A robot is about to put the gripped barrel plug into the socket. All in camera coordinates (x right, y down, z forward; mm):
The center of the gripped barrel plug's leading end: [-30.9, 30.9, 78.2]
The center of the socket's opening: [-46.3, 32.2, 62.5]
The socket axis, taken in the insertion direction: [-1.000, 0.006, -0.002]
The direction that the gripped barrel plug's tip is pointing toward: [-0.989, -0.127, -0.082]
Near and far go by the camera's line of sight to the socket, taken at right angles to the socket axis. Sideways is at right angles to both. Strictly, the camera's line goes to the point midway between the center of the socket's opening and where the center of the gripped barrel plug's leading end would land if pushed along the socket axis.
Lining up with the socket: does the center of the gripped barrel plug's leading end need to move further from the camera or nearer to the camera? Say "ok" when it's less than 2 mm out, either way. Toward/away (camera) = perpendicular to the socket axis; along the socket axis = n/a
nearer
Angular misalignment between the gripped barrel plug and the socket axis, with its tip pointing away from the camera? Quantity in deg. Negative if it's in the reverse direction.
-7.3
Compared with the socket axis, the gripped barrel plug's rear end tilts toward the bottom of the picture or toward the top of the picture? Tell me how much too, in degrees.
5.1° down
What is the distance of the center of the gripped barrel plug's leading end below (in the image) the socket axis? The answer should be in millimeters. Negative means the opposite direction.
-7
